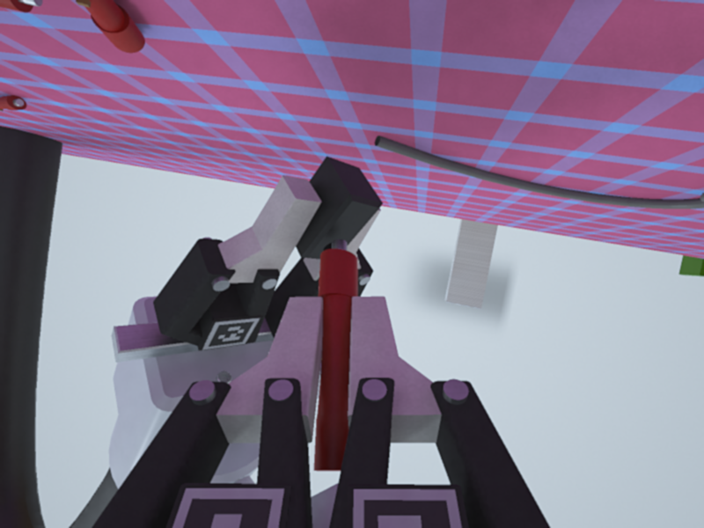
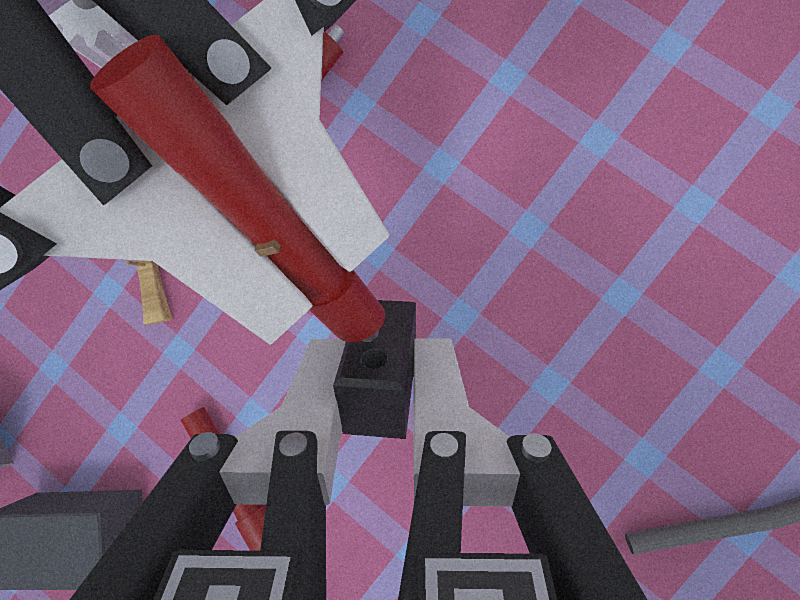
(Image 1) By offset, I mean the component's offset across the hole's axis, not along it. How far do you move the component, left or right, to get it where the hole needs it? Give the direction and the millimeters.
2.7 mm left
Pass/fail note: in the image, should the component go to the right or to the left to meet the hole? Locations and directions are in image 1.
To the left
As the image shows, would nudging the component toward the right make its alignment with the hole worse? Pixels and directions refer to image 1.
Yes
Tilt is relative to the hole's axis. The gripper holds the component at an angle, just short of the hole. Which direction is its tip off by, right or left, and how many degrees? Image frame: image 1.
Right, 25 degrees
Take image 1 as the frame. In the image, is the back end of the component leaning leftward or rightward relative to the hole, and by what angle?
Leftward, 25°
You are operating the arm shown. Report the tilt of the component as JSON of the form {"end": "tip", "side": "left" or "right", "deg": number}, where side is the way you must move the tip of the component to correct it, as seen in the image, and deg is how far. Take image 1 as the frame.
{"end": "tip", "side": "left", "deg": 25}
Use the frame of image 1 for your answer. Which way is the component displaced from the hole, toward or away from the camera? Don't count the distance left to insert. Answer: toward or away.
toward
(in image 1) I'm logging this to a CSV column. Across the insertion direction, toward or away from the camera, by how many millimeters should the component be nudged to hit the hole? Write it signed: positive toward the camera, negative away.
-4.0
